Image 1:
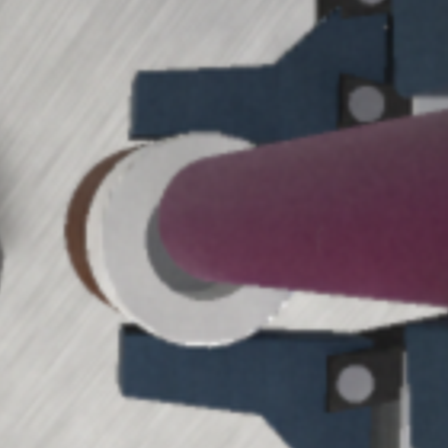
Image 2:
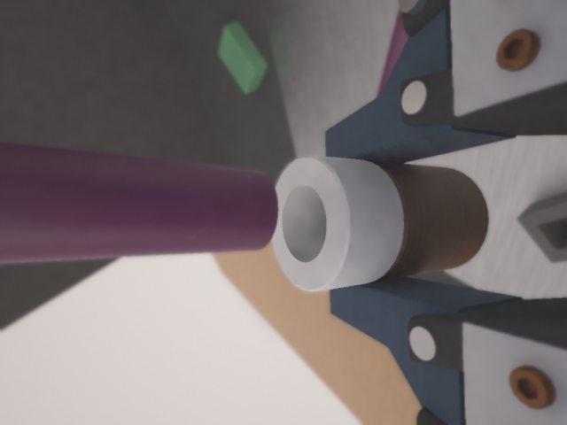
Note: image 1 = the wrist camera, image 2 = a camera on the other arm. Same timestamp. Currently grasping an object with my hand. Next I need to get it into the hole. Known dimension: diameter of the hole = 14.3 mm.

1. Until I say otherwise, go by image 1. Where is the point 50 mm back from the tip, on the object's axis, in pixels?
(430, 209)

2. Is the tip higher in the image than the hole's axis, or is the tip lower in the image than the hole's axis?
Higher

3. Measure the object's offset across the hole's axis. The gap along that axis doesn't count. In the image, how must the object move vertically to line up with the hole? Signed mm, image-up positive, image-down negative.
-3 mm

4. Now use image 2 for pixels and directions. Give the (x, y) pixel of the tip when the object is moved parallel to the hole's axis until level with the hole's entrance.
(299, 210)

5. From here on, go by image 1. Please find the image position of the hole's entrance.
(206, 239)

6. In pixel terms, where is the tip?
(219, 218)

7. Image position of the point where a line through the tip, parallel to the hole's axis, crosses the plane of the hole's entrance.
(201, 217)

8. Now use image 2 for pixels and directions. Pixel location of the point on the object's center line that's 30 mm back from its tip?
(44, 204)

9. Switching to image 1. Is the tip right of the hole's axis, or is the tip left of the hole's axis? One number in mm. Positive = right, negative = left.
-1

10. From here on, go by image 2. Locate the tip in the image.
(255, 210)

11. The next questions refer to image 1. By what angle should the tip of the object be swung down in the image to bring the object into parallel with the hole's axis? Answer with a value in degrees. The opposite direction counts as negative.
-1.7

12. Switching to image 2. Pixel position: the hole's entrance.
(302, 223)

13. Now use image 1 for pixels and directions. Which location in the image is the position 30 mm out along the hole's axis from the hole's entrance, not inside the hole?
(273, 249)
